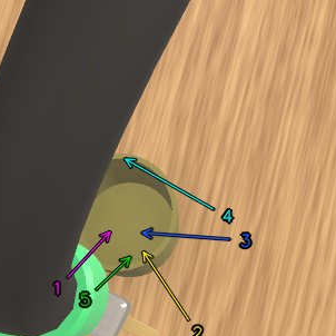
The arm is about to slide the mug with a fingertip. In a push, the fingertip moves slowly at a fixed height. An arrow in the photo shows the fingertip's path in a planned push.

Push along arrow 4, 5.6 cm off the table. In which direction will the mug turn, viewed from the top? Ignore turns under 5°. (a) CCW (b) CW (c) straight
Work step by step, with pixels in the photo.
The push goes from [213, 209] to [125, 159].
In the photo, it goes mostly left.
The center of mass is at [119, 215].
The push's line passes above the center of mass.
Pushing left, above the center of mass, turns it counterclockwise.
Answer: a
